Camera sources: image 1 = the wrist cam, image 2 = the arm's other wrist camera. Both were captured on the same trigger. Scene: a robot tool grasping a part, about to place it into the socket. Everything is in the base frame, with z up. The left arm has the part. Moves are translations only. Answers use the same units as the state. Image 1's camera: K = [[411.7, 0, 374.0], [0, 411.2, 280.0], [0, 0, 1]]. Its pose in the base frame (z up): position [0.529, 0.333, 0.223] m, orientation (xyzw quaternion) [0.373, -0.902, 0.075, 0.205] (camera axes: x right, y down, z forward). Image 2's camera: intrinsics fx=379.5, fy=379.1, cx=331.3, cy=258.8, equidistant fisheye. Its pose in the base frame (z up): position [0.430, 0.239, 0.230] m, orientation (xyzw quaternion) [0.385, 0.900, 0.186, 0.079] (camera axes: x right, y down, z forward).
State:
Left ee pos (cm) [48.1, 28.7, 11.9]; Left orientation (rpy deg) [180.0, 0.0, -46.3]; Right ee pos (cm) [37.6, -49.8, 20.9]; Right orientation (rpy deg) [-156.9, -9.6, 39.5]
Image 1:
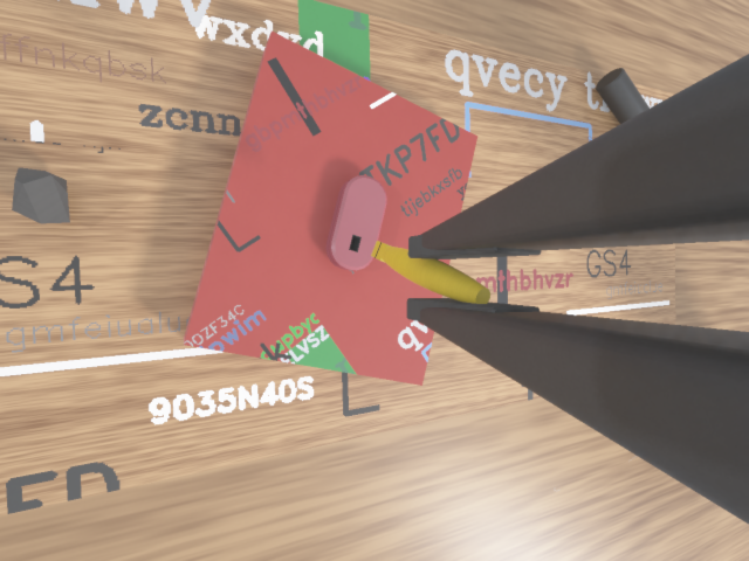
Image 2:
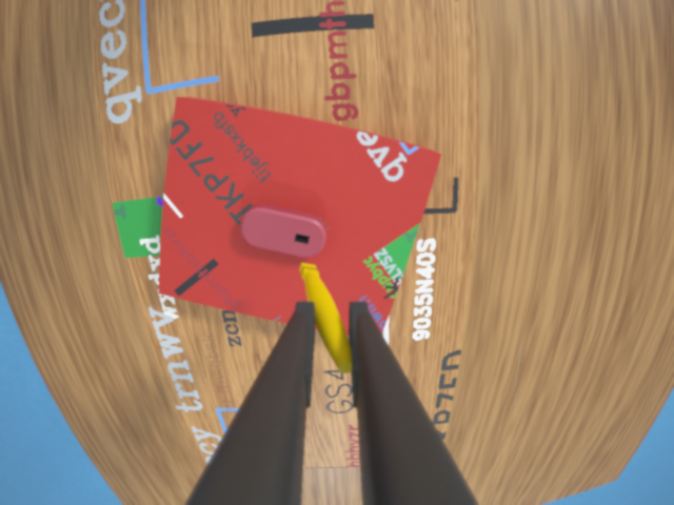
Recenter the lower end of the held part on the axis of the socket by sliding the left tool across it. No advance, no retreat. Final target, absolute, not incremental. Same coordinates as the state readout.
[48.2, 28.2, 11.9]

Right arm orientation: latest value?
[-156.9, -9.6, 39.5]

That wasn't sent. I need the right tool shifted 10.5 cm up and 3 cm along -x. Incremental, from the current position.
[-3.0, 0.0, 10.5]
